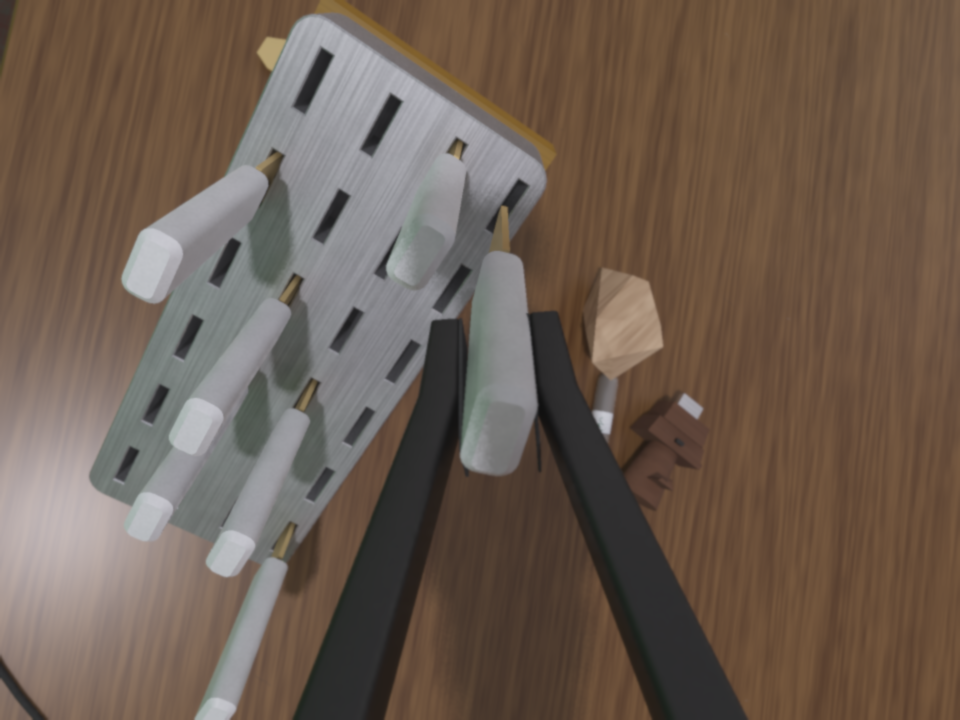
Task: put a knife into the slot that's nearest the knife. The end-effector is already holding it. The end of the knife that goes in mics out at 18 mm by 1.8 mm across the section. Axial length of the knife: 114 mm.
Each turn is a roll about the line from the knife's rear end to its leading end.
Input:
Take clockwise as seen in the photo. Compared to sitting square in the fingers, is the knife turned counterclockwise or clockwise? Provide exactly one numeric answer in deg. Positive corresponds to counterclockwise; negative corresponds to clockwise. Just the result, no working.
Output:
-19
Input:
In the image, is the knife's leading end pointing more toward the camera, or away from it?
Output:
Away
